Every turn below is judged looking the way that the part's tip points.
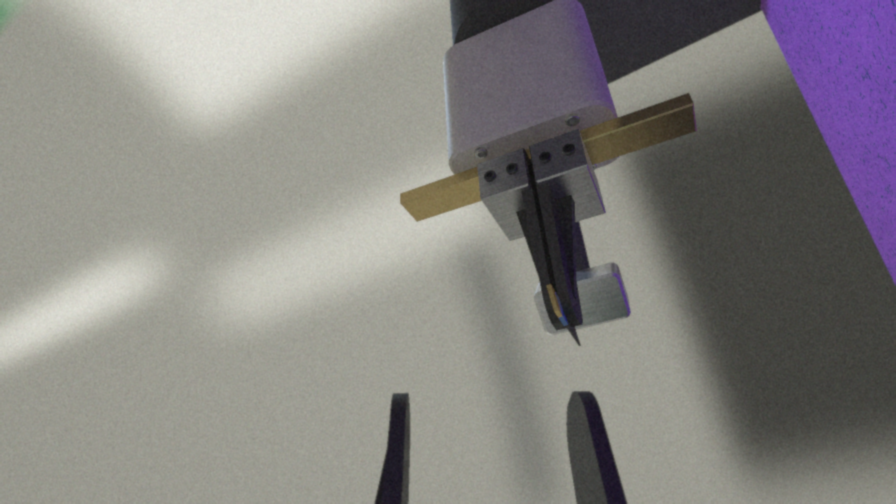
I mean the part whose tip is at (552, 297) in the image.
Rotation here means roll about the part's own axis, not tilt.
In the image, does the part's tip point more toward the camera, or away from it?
Toward

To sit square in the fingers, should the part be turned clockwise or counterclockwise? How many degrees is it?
Counterclockwise, 6.9°
